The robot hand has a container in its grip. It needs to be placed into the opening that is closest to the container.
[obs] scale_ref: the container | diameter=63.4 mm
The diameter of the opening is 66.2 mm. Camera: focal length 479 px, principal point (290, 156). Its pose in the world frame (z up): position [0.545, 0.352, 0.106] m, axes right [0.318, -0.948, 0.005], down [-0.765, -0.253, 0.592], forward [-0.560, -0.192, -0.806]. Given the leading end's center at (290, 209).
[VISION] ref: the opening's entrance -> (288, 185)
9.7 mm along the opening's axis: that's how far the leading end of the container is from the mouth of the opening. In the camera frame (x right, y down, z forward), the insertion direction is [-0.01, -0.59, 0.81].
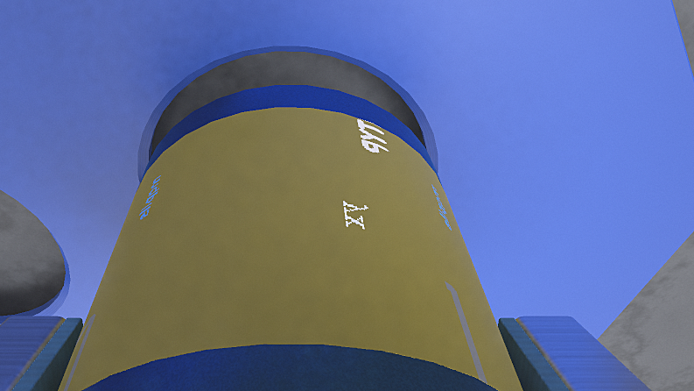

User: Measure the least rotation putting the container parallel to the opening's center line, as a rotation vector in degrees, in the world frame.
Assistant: [0, 0, 0]

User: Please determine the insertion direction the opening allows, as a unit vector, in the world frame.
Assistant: [0.00, 0.00, -1.00]

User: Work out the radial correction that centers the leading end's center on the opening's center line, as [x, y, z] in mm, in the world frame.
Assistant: [-1.4, 0.1, 0.0]

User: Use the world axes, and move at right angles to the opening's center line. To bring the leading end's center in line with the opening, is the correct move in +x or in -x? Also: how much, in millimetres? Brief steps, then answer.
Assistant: Move right ≈ -0.5 mm, along [0.32, -0.95, 0.00]
Move away from the camera ≈ 1.3 mm, along [-0.95, -0.32, 0.00]
x: -0.5 × 0.32 + 1.3 × -0.95 = -1.4 mm
Answer: -x, 1.4 mm

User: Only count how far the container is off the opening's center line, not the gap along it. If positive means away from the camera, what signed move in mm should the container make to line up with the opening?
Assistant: +1.3 mm

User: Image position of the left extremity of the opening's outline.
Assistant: (148, 186)

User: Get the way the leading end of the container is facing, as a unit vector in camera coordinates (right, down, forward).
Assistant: [0.00, -0.60, 0.80]

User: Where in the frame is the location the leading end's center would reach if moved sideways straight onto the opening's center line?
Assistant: (288, 213)
